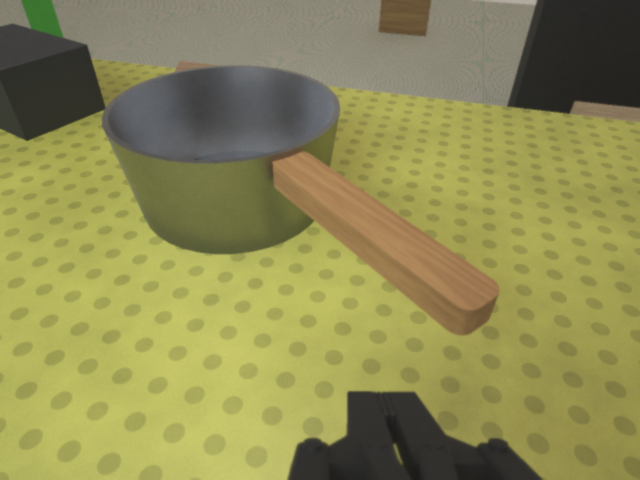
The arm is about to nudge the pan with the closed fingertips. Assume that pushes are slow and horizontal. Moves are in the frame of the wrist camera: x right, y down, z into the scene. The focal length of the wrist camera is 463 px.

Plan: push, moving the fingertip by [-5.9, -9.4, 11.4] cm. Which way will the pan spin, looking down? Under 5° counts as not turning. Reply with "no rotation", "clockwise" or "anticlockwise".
no rotation
